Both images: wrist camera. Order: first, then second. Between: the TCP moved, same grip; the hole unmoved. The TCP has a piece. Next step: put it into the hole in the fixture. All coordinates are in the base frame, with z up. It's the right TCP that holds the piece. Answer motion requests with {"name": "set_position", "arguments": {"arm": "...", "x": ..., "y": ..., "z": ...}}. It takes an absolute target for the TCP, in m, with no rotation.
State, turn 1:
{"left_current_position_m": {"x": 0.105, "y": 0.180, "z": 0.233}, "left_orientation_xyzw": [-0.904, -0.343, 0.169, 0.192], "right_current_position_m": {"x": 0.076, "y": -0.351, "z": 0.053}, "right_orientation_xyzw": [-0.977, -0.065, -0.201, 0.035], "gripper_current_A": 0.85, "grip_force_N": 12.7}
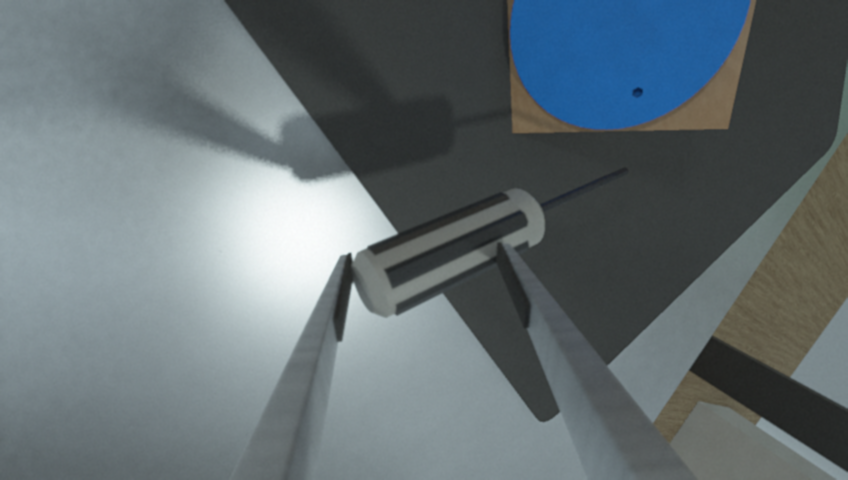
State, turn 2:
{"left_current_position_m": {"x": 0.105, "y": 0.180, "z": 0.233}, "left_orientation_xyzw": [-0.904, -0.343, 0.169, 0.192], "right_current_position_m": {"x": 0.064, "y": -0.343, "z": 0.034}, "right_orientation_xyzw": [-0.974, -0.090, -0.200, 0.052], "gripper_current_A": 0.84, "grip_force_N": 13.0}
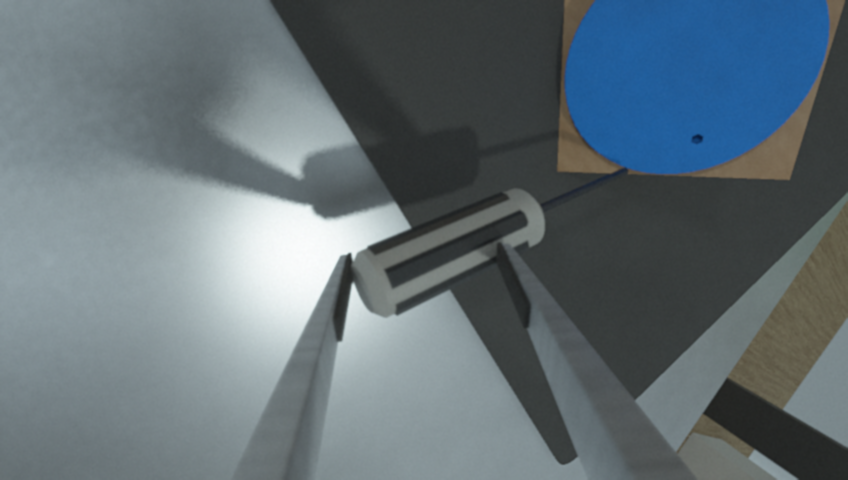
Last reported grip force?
13.0 N
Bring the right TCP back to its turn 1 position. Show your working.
Now at {"x": 0.064, "y": -0.343, "z": 0.034}
Move by {"x": 0.012, "y": -0.008, "z": 0.019}
x: 0.064 + 0.012 = 0.076
y: -0.343 - 0.008 = -0.351
z: 0.034 + 0.019 = 0.053
=> {"name": "set_position", "arguments": {"arm": "right", "x": 0.076, "y": -0.351, "z": 0.053}}
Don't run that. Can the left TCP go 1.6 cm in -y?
{"name": "set_position", "arguments": {"arm": "left", "x": 0.105, "y": 0.164, "z": 0.233}}
